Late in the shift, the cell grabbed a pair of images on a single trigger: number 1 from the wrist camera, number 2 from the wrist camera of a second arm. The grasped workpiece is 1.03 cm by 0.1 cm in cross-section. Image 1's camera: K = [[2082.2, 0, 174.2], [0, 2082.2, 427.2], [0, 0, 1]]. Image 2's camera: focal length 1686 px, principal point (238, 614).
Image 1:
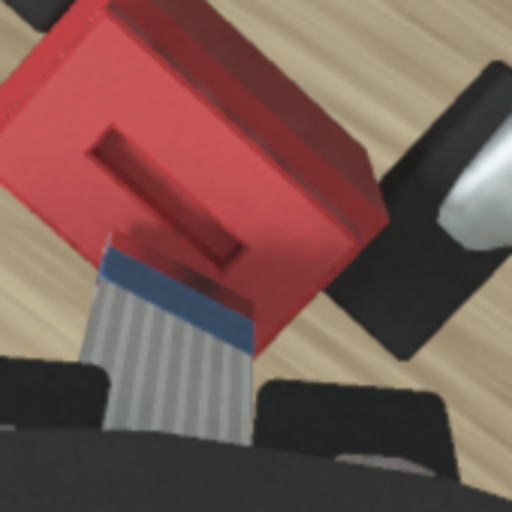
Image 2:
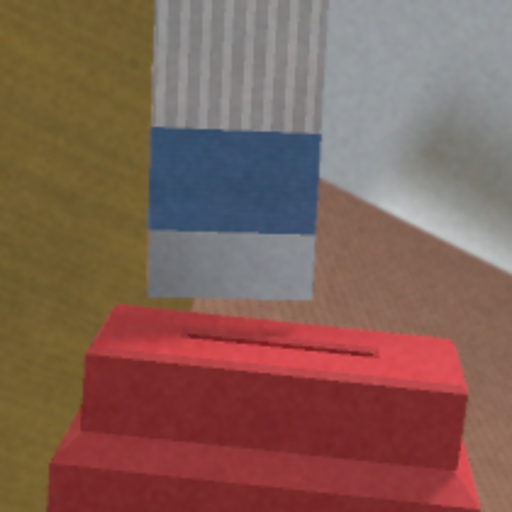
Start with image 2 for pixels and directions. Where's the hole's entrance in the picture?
(280, 342)
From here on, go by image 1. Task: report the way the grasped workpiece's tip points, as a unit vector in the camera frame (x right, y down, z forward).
[0.04, -0.37, 0.93]
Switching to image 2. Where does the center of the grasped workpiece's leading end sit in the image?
(228, 297)
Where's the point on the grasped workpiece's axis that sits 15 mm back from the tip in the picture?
(240, 42)
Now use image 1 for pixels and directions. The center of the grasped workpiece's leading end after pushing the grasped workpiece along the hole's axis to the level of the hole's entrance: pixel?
(181, 265)
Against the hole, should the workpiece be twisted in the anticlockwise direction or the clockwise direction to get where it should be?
clockwise
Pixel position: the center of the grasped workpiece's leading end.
(180, 271)
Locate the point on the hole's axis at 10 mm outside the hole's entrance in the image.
(161, 233)
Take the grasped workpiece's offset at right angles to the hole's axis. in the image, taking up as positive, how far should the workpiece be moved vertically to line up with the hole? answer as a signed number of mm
+4.2 mm
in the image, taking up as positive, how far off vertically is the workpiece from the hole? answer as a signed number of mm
-4.2 mm
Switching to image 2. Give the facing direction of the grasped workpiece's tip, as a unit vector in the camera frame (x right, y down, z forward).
[-0.05, 0.95, 0.32]
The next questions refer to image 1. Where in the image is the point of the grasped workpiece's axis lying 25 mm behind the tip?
(164, 413)
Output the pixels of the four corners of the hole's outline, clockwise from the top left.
(112, 127), (245, 247), (221, 272), (89, 153)
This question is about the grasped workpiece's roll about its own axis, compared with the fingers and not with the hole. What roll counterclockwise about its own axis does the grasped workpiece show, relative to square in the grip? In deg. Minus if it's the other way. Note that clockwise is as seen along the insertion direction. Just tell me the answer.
-24
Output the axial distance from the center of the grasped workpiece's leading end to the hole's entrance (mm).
1.9 mm
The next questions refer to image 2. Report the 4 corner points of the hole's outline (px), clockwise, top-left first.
(188, 328), (374, 348), (374, 356), (185, 336)
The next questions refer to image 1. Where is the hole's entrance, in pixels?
(167, 201)
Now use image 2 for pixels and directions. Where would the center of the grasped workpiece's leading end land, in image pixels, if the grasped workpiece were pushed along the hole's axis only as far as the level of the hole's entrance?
(226, 327)
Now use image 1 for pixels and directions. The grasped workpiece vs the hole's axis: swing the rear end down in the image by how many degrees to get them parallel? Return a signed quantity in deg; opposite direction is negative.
-4
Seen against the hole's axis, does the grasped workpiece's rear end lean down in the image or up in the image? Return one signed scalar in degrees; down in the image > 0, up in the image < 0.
+4
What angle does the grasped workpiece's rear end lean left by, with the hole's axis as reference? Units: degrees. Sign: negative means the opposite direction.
0
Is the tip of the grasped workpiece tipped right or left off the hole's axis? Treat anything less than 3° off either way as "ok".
ok
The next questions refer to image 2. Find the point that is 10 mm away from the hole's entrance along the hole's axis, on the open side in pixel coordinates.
(298, 175)
